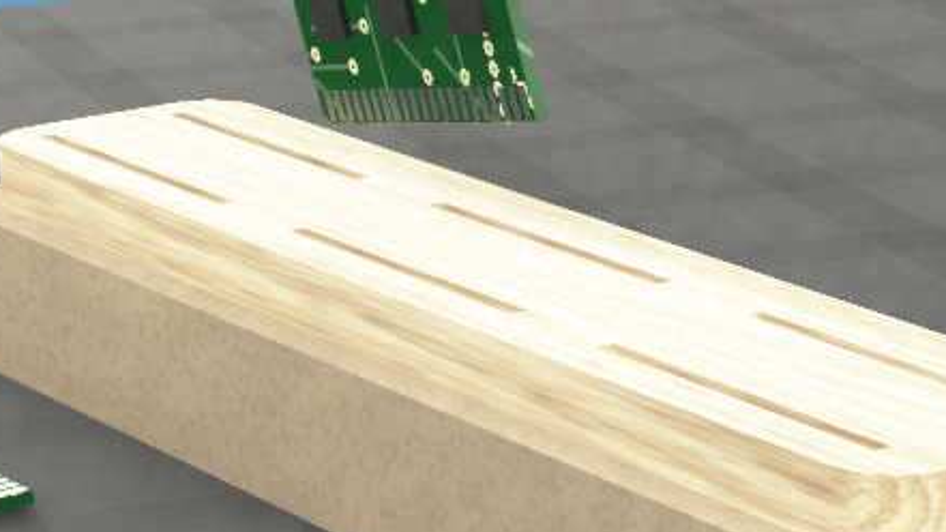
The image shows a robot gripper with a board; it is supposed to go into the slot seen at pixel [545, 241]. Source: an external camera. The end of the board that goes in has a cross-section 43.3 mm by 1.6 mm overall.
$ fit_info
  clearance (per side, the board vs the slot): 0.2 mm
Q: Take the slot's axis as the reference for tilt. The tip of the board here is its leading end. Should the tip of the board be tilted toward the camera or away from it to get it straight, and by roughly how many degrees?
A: Away from the camera, 4°

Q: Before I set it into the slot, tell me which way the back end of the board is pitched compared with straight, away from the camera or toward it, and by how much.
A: Away from the camera by 4°

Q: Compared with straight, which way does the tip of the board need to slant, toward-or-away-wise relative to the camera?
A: Away from the camera

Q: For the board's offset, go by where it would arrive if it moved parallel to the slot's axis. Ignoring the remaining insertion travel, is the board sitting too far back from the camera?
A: No.

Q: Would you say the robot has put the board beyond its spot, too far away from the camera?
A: No

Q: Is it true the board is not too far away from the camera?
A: Yes

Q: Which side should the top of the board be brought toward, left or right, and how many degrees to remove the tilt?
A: Right, 13°

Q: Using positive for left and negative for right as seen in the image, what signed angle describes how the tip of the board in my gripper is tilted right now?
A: -13°

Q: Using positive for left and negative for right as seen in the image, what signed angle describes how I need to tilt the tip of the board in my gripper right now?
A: 13°

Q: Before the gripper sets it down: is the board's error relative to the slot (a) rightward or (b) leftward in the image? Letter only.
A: b

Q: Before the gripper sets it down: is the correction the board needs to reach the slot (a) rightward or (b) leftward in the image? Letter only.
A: a
